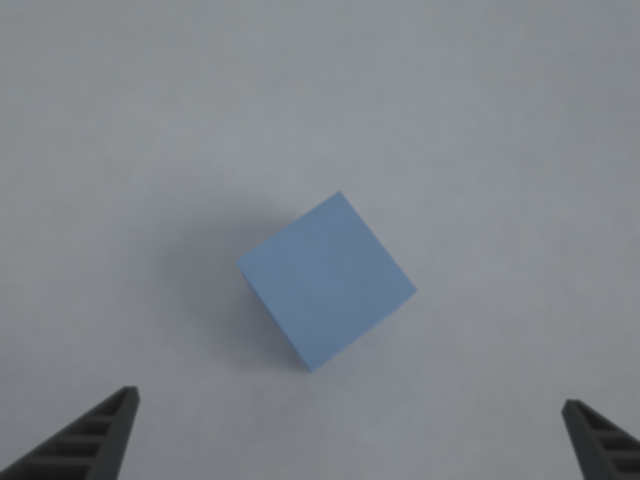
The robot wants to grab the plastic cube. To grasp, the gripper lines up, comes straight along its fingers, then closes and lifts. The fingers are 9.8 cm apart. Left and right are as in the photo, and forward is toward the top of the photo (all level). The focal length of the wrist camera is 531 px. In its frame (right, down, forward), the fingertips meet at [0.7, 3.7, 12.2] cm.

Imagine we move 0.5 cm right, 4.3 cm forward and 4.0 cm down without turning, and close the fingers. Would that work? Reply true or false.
true

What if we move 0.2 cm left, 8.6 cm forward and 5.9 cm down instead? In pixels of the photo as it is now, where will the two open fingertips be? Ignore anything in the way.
[202, 158] and [459, 167]

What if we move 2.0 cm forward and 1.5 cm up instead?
[126, 296] and [583, 311]
